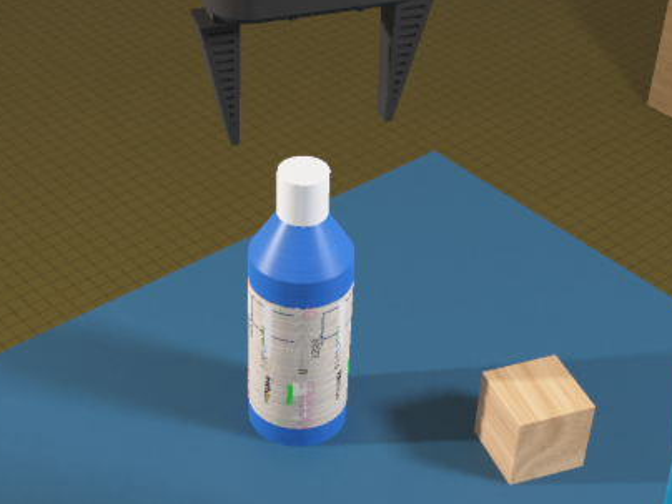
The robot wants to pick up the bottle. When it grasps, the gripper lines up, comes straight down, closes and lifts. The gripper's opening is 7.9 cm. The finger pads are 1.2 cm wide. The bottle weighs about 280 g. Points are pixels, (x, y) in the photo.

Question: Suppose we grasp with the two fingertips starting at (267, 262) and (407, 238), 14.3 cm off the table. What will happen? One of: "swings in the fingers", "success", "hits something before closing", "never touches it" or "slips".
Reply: never touches it
